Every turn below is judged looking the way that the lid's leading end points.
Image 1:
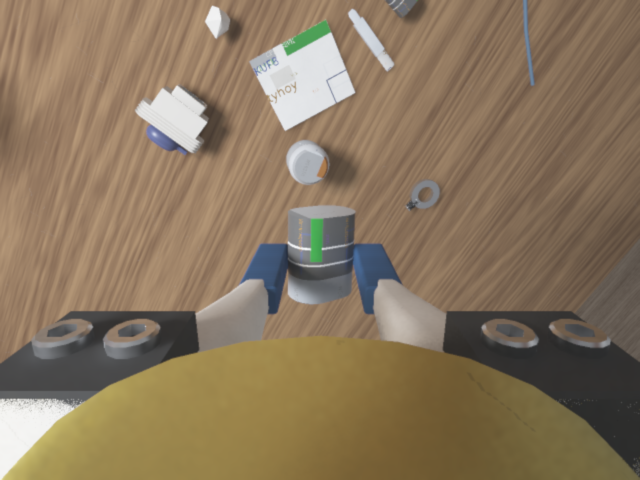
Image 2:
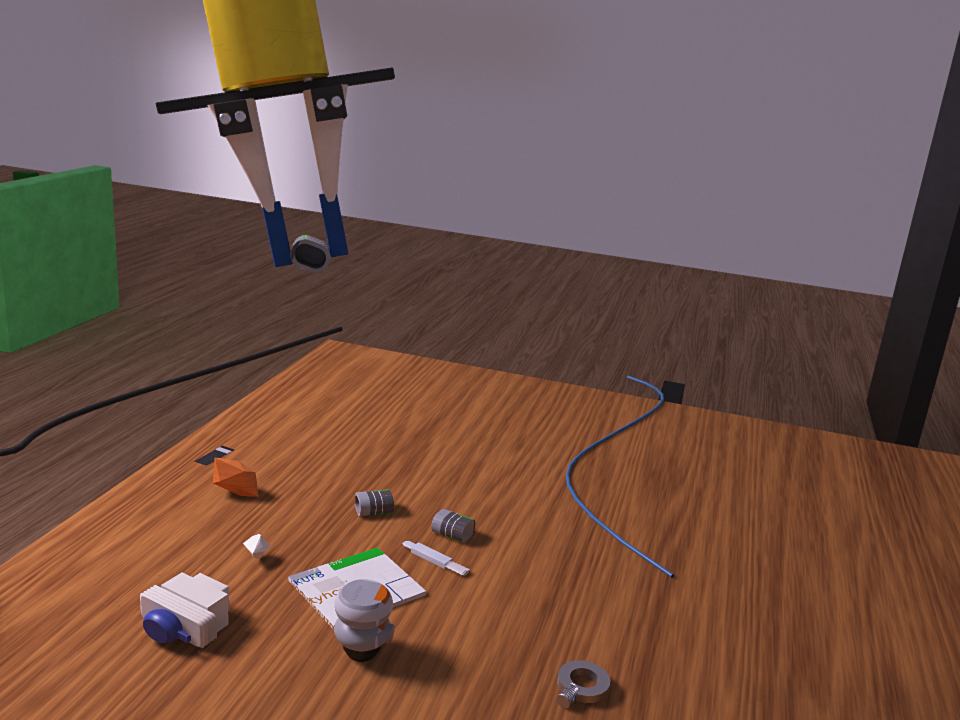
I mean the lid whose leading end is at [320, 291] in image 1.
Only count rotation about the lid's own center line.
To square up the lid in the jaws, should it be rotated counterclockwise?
No
